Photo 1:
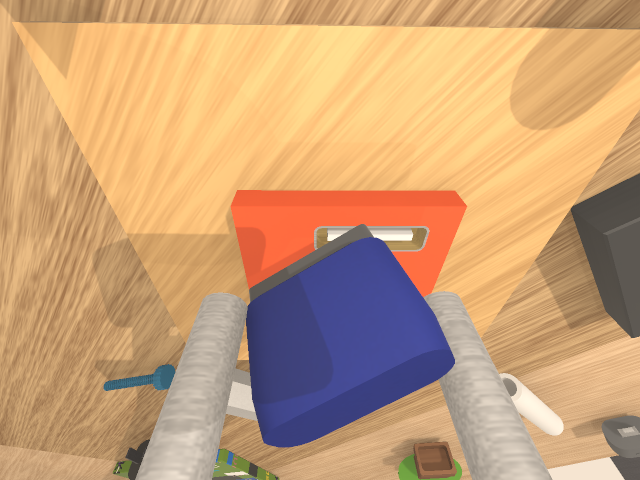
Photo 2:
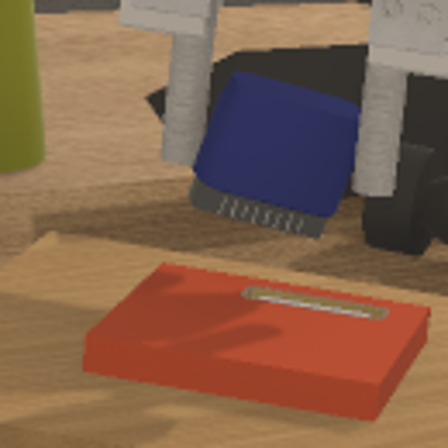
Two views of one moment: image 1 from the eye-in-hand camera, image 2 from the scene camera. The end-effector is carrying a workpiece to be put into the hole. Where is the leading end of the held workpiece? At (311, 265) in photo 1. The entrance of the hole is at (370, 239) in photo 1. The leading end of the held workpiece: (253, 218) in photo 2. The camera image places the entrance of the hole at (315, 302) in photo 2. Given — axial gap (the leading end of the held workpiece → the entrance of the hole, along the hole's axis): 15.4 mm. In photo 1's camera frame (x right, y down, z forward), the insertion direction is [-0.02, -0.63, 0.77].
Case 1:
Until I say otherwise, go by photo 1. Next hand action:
Swing the workpiece's back end 14 degrees to the left and 2 degrees toward the viewer, pivoting on its leading end. Turn it 28 degrees clockwise, as seen from its back end. Move the workpiece 16 mm to the right and 8 mm away from the viewer. Then guide it straight in.

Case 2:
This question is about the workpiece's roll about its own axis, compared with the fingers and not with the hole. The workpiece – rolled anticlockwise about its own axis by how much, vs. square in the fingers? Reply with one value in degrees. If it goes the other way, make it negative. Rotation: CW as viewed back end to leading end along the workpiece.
28

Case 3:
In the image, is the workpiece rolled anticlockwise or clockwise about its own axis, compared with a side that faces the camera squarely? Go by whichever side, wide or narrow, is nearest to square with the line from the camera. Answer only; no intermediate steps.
anticlockwise
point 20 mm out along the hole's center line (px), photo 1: (384, 295)
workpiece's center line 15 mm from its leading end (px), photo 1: (330, 320)
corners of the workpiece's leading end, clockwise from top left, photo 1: (246, 289), (363, 221), (375, 242), (265, 304)
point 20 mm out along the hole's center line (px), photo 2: (325, 215)
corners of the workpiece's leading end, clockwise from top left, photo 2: (185, 194), (312, 227), (321, 241), (192, 208)
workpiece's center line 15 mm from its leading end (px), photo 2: (277, 157)
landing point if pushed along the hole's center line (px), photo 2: (246, 284)
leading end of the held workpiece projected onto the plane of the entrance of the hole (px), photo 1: (311, 225)
